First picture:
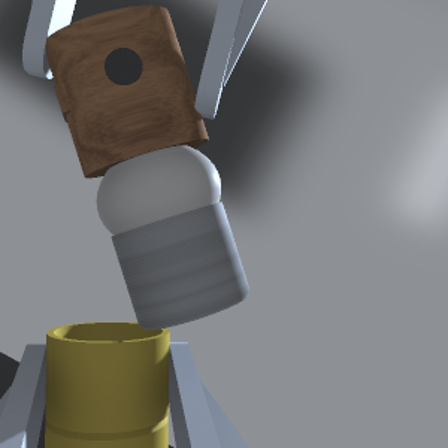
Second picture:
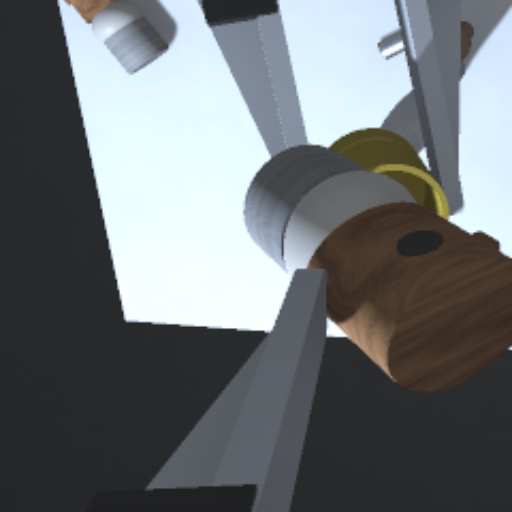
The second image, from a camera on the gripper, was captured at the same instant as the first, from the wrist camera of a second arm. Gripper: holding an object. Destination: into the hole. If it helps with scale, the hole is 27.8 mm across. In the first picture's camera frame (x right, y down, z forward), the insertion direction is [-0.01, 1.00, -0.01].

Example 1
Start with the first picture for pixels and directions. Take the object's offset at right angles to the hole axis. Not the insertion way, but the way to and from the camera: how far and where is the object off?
13.0 mm too close to the camera
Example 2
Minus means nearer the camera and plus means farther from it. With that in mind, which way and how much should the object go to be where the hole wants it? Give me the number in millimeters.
+13.0 mm
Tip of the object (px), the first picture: (195, 311)
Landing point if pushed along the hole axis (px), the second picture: (297, 189)
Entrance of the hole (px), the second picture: (389, 222)
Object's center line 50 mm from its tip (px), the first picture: (132, 110)
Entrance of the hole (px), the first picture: (108, 331)
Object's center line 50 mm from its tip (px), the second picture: (407, 280)
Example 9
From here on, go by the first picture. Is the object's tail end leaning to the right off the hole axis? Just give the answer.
No
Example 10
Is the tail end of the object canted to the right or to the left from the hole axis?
Left
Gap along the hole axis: 7.0 mm
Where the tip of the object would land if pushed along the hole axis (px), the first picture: (195, 340)
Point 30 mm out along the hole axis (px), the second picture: (414, 274)
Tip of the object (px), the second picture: (299, 199)
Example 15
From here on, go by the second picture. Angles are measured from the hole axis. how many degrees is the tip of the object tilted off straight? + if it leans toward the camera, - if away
+5°
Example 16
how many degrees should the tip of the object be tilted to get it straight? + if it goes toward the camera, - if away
-5°
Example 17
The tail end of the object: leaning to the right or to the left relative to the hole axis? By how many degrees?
Right, 18 degrees
